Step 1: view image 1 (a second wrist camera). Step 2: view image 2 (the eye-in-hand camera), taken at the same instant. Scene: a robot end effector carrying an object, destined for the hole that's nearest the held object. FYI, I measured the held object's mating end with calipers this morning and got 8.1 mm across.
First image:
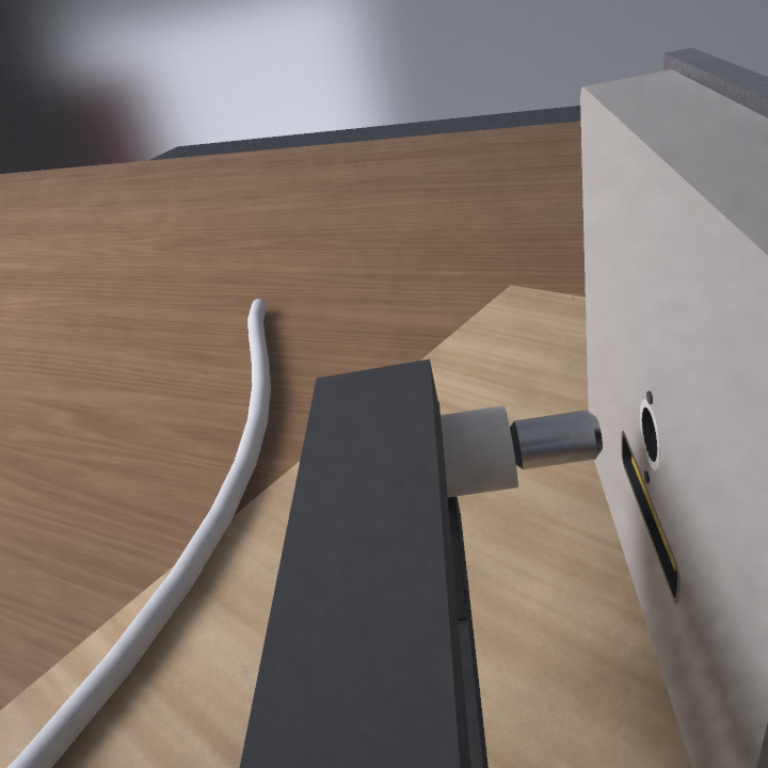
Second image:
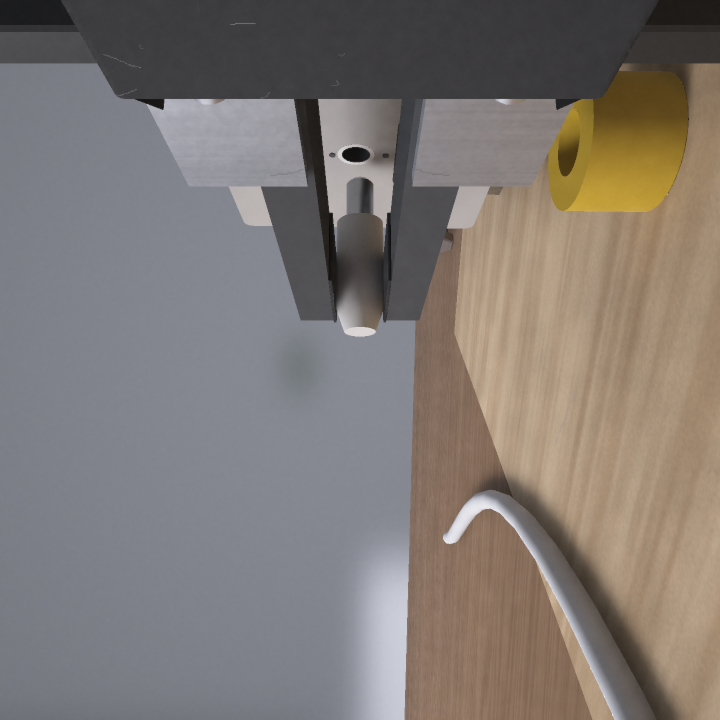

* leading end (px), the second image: (360, 181)
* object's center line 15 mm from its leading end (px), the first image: (504, 447)
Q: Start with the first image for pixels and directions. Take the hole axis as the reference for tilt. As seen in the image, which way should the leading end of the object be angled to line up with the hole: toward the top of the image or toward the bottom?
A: bottom
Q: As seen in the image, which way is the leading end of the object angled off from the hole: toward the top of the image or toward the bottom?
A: top
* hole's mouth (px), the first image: (649, 434)
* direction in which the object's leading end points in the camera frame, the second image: [0.00, -0.97, 0.25]
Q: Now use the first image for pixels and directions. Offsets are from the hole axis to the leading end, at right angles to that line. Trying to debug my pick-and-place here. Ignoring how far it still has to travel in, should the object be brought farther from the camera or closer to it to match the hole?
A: Closer
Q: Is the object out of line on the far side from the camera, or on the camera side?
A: On the far side from the camera, 3.2 mm.
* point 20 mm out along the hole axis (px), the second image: (354, 216)
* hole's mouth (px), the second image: (356, 154)
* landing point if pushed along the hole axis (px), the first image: (643, 428)
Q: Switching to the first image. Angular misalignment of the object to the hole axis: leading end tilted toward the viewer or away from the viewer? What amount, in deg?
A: 1° away
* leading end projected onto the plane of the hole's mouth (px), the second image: (360, 160)
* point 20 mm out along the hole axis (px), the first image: (518, 448)
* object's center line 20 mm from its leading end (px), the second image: (360, 242)
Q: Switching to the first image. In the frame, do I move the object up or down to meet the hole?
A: down
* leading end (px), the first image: (598, 433)
